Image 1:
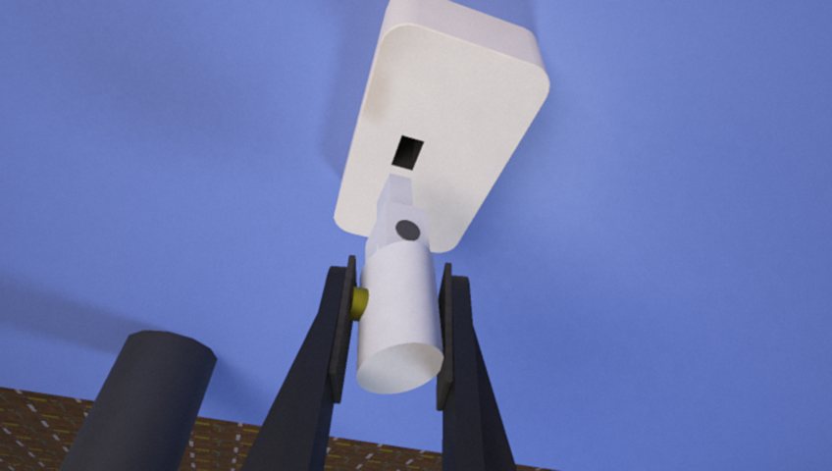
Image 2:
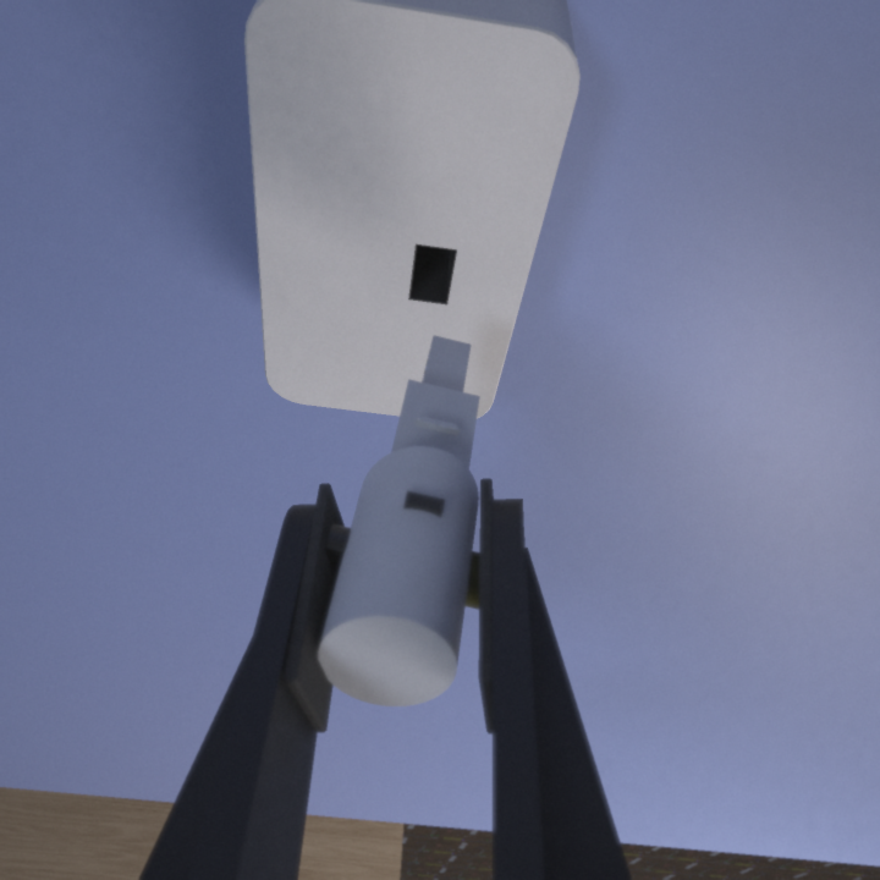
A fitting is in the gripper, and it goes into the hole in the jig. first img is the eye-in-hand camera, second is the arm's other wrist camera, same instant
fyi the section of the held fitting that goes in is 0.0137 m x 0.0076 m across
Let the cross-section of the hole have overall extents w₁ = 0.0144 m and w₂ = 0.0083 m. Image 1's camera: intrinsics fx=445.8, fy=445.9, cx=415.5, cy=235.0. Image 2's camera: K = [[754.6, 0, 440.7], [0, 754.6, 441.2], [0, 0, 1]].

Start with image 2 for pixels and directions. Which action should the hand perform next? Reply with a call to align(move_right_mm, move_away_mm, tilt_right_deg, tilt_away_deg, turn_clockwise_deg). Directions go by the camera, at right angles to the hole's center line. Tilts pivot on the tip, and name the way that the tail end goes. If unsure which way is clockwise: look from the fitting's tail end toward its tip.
align(-4.1, -2.8, 5, 0, -3)

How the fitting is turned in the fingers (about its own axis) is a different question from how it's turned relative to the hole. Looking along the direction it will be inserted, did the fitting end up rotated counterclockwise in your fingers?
No

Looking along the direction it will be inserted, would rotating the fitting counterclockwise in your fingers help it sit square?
Yes
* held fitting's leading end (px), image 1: x=393, y=189
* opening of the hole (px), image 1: x=407, y=153
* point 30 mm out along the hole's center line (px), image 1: x=402, y=208
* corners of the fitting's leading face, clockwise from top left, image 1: x=389, y=173, x=410, y=178, x=397, y=204, x=377, y=199
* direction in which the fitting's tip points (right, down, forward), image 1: [-0.05, -0.76, 0.64]
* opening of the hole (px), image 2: x=432, y=275
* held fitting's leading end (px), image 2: x=445, y=363
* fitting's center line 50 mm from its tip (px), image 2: x=403, y=579
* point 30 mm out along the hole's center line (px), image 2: x=424, y=371
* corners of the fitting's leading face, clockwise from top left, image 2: x=434, y=335, x=470, y=344, x=456, y=389, x=422, y=381
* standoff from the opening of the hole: 24.3 mm
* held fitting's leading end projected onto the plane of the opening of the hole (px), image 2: x=450, y=287
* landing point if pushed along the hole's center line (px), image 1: x=398, y=145

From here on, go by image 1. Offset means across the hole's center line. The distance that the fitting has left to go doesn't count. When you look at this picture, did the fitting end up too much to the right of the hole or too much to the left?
left

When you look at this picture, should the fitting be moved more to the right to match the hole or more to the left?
right
